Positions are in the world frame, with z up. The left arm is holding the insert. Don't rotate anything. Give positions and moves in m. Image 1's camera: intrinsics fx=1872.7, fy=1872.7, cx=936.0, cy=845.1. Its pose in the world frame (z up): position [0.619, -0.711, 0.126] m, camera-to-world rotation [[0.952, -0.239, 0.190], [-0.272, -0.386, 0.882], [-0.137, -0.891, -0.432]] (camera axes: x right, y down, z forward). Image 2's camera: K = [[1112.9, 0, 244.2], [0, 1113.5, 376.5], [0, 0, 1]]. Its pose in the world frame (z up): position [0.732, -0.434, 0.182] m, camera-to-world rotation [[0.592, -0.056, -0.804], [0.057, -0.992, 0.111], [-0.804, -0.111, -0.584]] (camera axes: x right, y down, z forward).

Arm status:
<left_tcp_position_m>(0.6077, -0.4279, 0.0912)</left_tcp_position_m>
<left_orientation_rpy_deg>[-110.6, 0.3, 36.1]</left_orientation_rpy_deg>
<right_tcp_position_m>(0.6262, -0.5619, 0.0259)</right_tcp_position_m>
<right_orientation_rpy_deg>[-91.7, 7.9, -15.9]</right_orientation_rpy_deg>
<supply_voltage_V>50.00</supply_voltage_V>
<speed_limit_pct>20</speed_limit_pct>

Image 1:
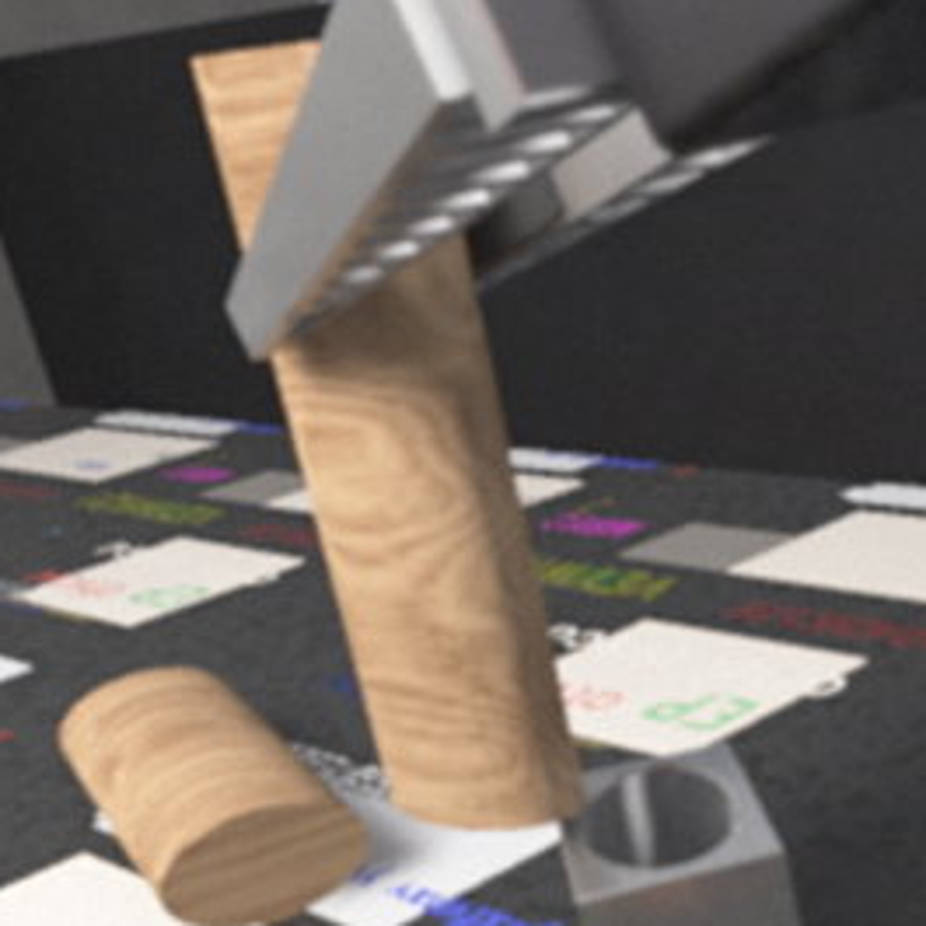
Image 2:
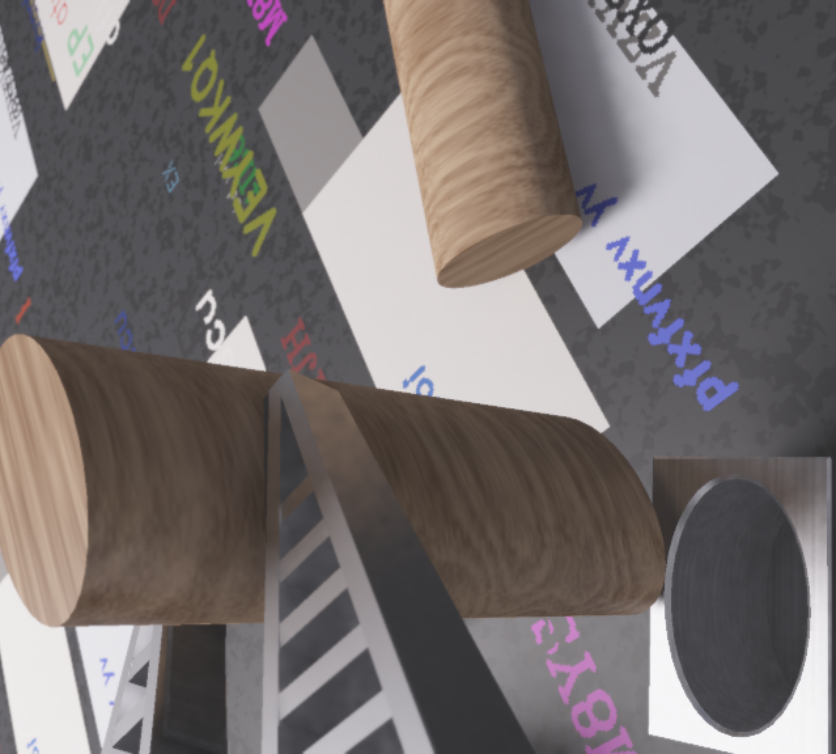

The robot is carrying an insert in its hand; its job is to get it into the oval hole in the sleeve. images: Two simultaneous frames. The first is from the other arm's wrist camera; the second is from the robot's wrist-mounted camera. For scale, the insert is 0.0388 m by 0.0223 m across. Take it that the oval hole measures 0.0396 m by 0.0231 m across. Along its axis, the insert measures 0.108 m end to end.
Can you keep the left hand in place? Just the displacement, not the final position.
(0.0000, 0.0000, 0.0000)
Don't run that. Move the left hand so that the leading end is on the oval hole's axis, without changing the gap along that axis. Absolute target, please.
(0.6320, -0.4412, 0.0912)
